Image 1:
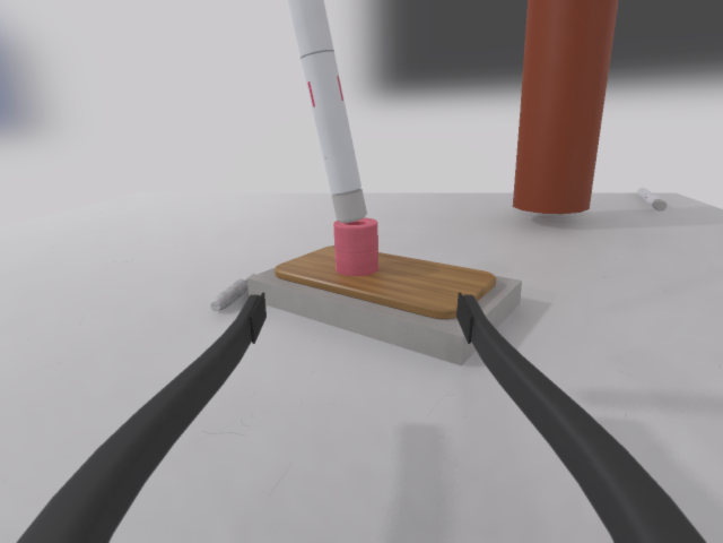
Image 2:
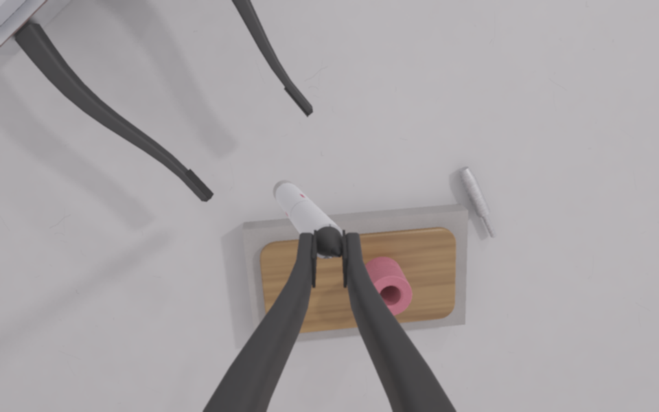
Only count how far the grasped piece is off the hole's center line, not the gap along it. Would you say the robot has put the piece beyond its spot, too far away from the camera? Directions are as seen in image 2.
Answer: No
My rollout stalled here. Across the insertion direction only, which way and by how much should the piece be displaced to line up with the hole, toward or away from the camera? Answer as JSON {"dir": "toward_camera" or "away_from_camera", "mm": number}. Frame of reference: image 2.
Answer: {"dir": "away_from_camera", "mm": 81.8}
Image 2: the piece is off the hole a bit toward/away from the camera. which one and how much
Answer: toward, 81.8 mm
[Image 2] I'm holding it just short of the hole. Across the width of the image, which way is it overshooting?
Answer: To the left.
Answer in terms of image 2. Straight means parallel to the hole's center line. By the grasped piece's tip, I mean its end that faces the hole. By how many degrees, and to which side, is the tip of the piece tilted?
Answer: 9° to the left
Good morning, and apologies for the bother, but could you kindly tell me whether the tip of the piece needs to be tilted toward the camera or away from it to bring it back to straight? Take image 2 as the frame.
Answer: Toward
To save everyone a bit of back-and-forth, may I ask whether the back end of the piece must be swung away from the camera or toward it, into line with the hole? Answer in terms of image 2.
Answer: Away
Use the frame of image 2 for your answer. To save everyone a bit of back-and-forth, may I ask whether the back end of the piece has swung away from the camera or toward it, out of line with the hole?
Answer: Toward
